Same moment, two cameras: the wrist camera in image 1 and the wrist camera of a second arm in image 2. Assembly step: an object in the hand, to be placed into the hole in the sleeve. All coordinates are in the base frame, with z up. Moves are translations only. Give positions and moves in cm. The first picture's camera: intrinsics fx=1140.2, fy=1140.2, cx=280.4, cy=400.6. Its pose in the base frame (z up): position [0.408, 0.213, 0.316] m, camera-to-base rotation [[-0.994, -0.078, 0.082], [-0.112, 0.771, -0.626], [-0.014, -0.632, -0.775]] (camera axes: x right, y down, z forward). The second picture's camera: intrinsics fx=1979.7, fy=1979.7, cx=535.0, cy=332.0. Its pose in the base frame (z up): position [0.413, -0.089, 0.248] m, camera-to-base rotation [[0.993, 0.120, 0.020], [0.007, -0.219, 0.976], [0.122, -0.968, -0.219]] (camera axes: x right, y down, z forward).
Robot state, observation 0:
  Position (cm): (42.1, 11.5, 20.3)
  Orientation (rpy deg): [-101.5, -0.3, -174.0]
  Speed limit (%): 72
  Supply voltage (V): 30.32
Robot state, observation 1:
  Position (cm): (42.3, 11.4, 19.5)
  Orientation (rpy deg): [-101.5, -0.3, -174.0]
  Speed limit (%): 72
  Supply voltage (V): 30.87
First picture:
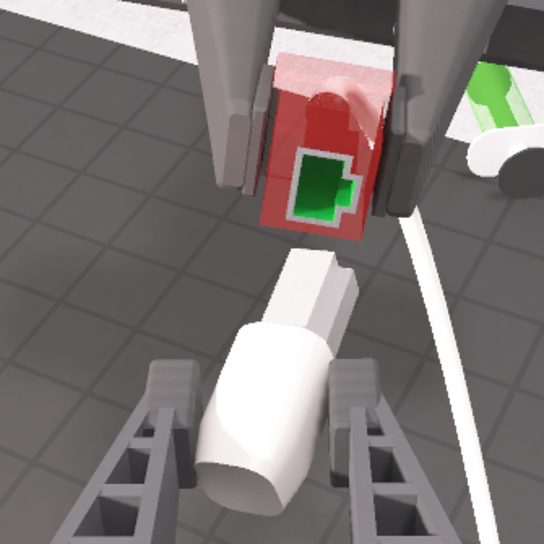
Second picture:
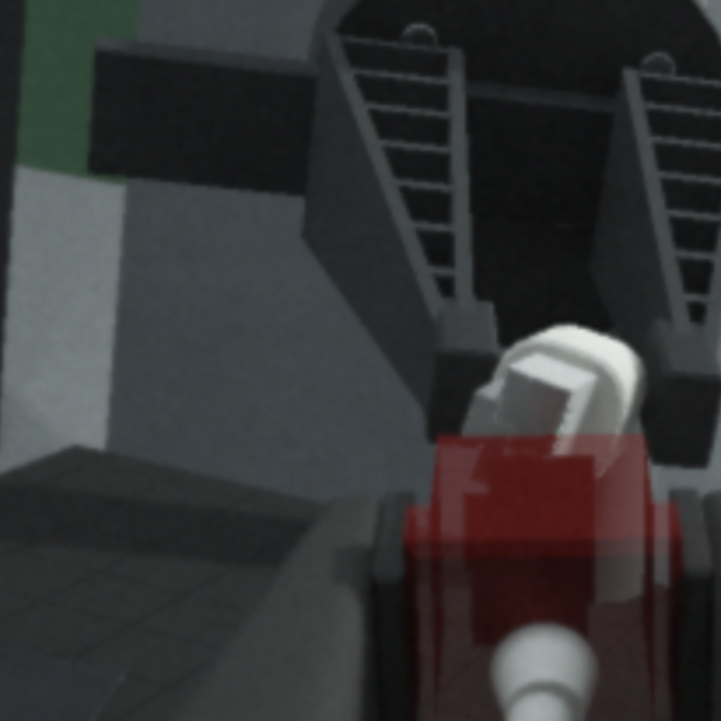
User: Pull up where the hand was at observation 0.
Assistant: (42.1, 11.5, 20.3)
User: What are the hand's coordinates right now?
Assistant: (42.3, 11.4, 19.5)
